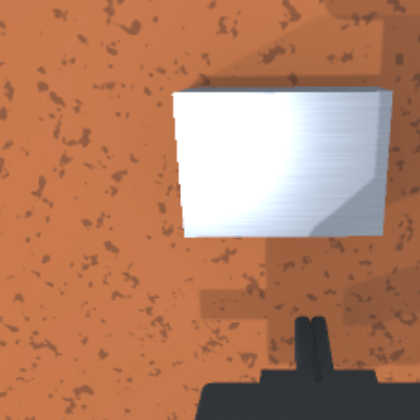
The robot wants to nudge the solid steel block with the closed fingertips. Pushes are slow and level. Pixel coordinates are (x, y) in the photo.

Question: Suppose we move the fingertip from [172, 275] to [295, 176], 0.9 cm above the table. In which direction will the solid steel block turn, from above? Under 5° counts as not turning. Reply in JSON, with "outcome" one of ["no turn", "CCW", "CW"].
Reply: {"outcome": "no turn"}
